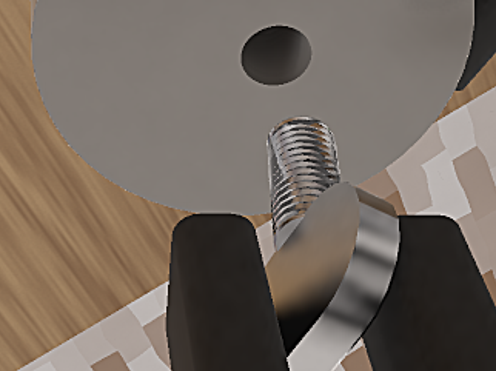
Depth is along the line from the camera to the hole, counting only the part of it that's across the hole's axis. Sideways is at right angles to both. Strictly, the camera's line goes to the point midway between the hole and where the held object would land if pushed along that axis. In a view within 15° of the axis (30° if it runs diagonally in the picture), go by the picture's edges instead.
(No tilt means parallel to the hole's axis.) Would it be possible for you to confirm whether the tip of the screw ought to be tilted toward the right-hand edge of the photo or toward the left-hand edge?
It ought to be tilted toward the left-hand edge.
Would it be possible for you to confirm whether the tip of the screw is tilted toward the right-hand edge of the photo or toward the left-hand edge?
It is tilted toward the right-hand edge.
